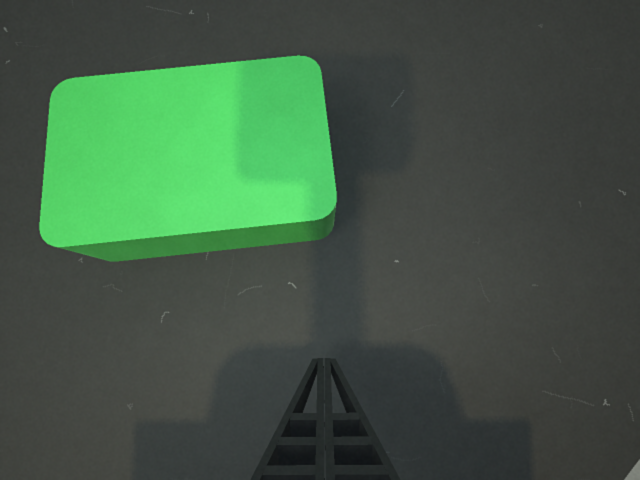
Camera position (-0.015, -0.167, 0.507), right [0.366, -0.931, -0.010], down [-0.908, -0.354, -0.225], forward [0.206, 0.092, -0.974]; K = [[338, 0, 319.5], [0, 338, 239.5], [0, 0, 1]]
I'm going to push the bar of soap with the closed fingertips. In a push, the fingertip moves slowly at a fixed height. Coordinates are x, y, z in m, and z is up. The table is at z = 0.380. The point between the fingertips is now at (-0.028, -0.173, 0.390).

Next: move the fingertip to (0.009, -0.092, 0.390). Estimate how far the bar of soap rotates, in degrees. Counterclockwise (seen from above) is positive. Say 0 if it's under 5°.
-27

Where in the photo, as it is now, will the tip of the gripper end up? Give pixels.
(158, 180)
